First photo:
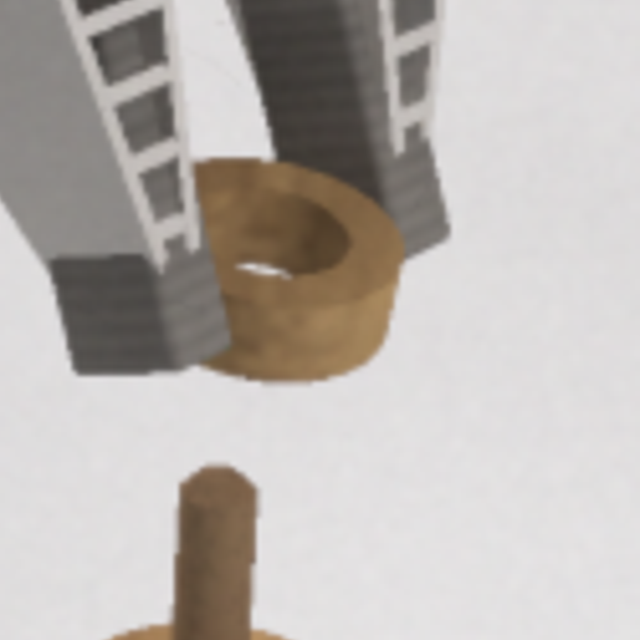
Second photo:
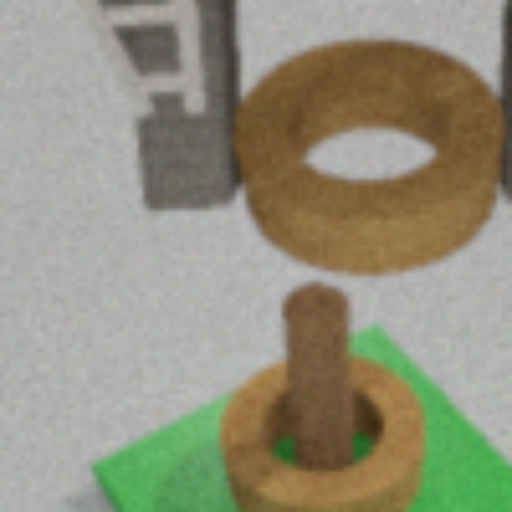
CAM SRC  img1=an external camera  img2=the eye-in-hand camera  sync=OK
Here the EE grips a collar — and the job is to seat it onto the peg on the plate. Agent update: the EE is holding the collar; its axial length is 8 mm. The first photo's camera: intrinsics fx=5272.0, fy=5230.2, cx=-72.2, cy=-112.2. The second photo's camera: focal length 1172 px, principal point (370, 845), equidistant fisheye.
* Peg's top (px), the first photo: (219, 474)
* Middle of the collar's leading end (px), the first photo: (253, 308)
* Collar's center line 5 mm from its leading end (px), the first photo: (263, 260)
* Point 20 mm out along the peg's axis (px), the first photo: (230, 267)
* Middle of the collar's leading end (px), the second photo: (371, 181)
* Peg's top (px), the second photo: (315, 294)
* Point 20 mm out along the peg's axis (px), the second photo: (307, 138)
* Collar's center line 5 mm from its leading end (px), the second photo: (369, 146)
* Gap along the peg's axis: 13.7 mm
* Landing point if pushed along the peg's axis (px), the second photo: (371, 284)
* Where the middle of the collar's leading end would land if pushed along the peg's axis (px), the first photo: (245, 448)

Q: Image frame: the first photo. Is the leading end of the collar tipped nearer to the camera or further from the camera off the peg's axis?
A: Further

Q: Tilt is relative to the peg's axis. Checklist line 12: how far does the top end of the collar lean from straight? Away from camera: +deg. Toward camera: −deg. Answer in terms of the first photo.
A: -8°

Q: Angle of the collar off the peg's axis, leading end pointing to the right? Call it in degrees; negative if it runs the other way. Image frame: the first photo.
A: -7

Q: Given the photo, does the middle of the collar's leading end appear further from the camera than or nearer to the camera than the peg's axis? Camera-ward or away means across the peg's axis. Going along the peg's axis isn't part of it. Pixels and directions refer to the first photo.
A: Further

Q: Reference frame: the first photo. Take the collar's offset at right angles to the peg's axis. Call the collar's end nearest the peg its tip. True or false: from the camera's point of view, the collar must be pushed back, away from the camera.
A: False
